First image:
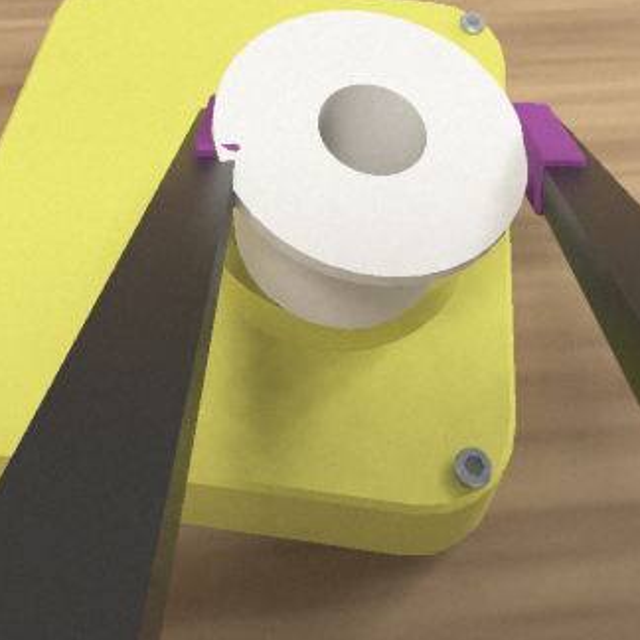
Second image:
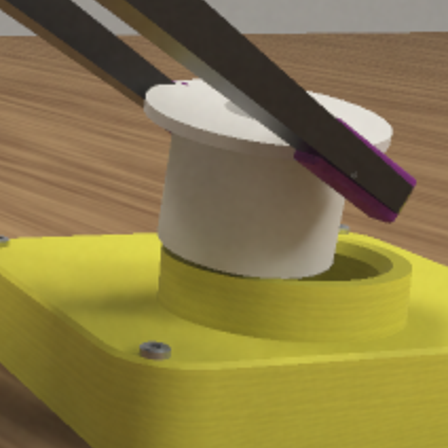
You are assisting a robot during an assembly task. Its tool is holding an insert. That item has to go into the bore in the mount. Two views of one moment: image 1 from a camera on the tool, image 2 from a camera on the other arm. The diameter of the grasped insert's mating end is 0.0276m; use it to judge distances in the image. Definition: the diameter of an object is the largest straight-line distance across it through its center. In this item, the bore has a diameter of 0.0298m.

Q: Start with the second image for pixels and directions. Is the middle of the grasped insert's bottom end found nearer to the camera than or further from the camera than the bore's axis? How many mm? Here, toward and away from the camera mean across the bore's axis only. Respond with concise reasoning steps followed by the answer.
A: The second image: bottom at (244, 244), bore at (284, 254)
The first image: bottom at (338, 227), bore at (338, 184)
Let g be the gap along the axis, d the offset away from the second image's camera, and s the offset to the right in the second image
s ≈ -6.4 mm
In the second image it looks 0.9 mm out along the axis: 0.97 g + 0.22 d = 0.9
In the first image it looks 0.5 mm across the axis (right is positive): -0.84 d + 0.54 s = 0.5
Solving: g = 2.0 mm, d = -4.7 mm
Final answer: 4.7 mm nearer
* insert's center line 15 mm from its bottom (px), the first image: (361, 161)
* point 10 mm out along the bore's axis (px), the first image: (341, 141)
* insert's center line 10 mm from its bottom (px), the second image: (254, 184)
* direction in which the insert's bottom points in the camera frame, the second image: [-0.10, 0.94, 0.33]
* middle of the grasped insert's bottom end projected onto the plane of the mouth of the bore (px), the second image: (243, 257)
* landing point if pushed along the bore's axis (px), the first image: (337, 235)
